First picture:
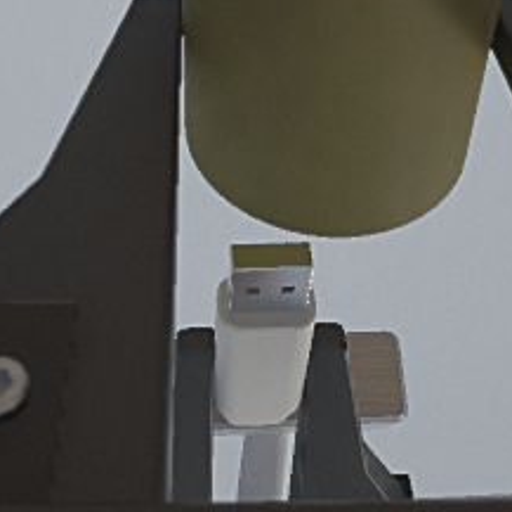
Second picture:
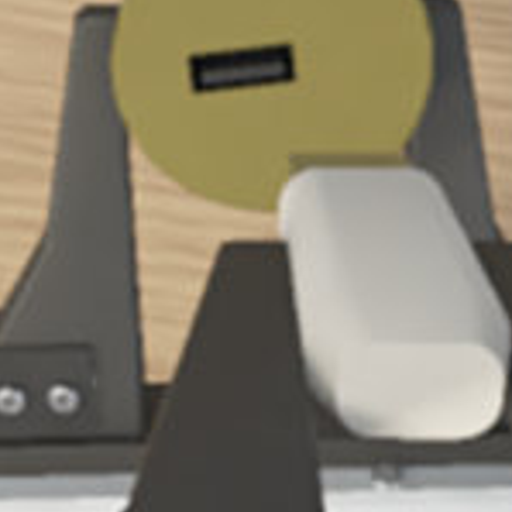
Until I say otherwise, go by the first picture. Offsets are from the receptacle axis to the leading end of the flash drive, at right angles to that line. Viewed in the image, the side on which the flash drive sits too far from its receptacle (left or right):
Left

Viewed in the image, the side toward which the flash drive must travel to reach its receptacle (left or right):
Right

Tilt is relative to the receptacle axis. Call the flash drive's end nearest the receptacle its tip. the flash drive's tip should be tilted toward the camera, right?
no

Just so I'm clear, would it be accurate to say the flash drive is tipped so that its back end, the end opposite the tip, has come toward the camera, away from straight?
No

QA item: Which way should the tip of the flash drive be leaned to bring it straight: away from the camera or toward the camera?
The tip should be leaned 4° away from the camera.

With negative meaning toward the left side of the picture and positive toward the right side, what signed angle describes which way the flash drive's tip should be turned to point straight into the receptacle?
-2°

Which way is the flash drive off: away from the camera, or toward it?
toward

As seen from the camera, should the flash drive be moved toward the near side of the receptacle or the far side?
far

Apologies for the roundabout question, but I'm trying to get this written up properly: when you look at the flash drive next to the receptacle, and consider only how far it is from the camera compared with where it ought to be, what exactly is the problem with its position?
It's too close to the camera
